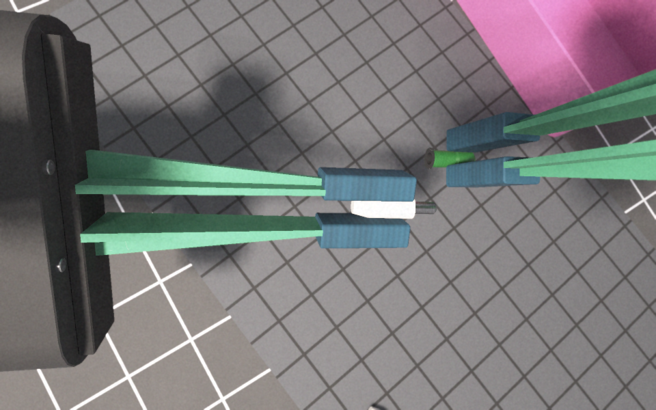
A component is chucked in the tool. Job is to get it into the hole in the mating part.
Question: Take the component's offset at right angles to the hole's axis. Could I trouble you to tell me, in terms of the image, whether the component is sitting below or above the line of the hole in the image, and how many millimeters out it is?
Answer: Below, 23.2 mm
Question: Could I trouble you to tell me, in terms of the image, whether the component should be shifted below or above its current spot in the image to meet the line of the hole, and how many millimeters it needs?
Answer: Above, 23.2 mm
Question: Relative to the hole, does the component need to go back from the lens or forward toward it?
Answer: Back from the lens, 15.7 mm.
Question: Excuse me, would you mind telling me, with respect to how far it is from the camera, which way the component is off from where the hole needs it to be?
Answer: Too near the camera
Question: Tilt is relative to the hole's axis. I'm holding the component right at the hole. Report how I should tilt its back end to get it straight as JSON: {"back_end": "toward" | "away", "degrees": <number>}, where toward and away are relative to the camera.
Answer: {"back_end": "toward", "degrees": 5}
